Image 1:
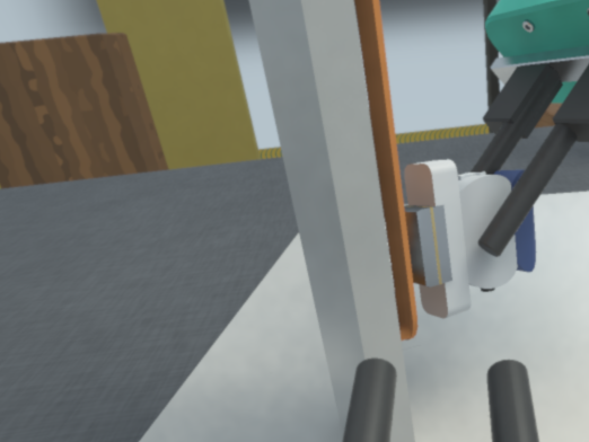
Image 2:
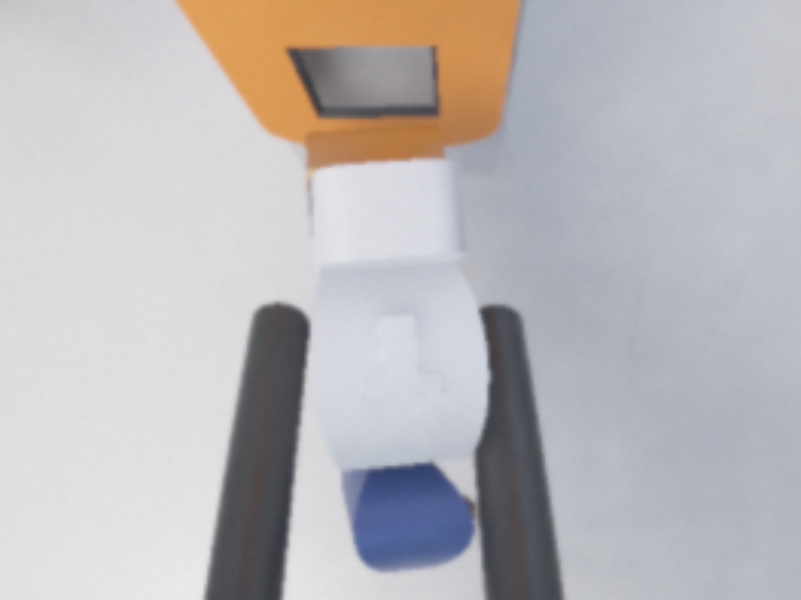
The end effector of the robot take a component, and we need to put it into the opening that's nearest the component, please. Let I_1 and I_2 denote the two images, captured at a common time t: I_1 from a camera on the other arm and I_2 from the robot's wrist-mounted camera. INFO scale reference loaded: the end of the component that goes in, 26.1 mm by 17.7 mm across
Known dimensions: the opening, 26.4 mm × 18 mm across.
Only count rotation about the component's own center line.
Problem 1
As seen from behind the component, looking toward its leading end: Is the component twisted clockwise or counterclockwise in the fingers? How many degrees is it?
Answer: clockwise, 5 degrees
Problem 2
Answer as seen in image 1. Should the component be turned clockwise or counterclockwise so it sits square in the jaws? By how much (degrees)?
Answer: clockwise, 5 degrees
